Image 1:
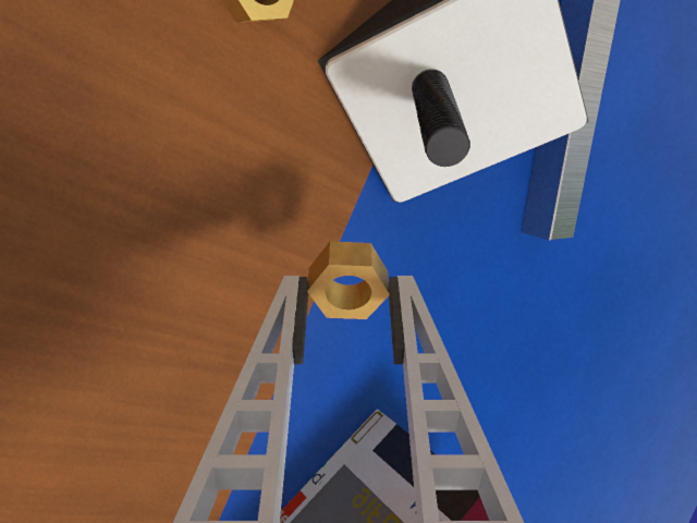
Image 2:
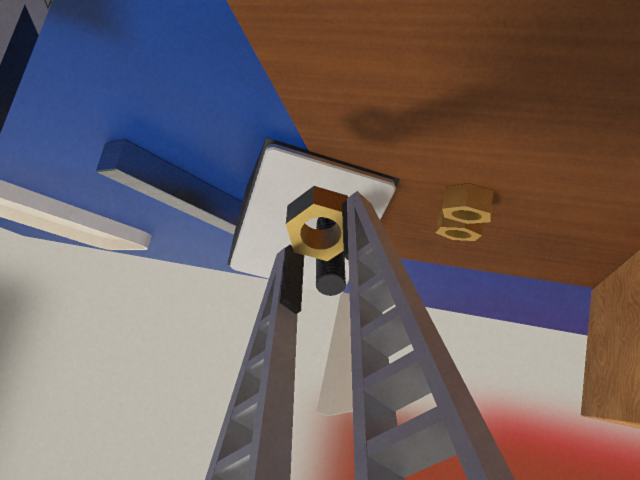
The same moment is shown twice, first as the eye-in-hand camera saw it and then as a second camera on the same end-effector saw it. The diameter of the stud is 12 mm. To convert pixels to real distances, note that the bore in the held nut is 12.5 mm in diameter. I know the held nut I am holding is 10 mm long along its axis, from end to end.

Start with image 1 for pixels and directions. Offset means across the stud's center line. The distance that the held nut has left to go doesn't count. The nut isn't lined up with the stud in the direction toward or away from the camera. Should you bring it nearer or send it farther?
Nearer
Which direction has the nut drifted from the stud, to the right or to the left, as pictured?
It has drifted to the left.
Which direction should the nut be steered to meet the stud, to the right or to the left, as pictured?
It should be steered to the right.
